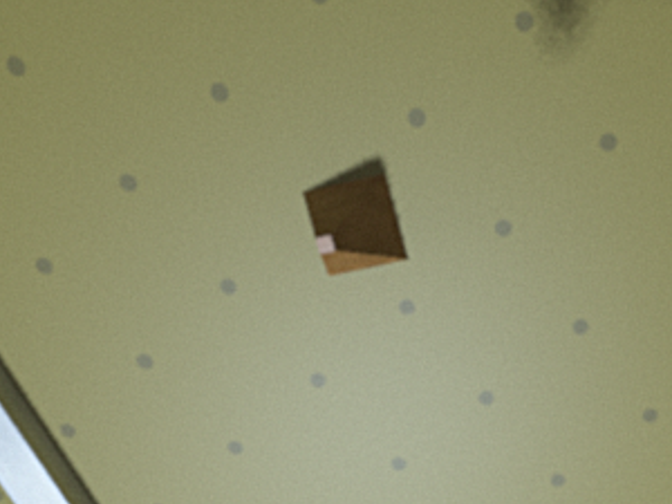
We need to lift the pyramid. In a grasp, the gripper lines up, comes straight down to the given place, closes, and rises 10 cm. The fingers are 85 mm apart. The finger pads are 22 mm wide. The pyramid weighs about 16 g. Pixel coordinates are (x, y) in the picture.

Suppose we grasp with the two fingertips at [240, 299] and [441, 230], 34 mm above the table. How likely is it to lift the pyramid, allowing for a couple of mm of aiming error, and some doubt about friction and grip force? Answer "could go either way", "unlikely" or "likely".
likely
